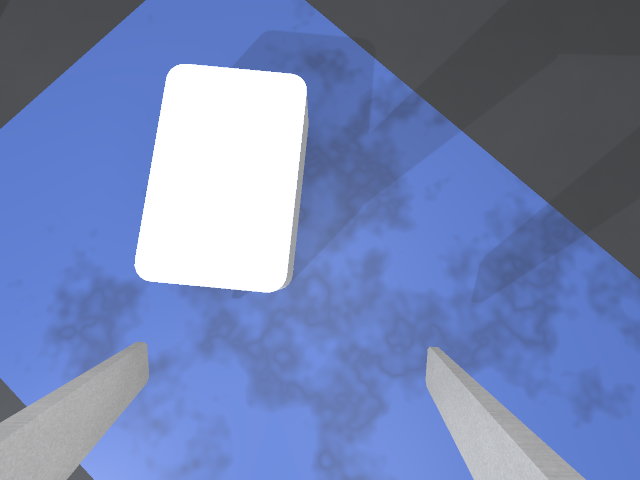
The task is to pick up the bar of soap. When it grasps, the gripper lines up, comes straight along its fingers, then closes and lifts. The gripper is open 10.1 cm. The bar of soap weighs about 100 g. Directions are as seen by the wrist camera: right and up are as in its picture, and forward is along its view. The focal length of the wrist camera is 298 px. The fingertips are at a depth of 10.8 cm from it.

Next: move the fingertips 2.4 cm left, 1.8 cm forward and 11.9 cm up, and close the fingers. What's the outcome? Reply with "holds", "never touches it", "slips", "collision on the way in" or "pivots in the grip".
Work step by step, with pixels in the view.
Open fingertips: (117, 61) and (355, 67)
Their height above the table: 2.0 cm
Way in: clear.
The fingers overlap it by 0.8 cm from their tips.
They meet a corner or a slope.
That's too steep for friction to hold.
Answer: slips
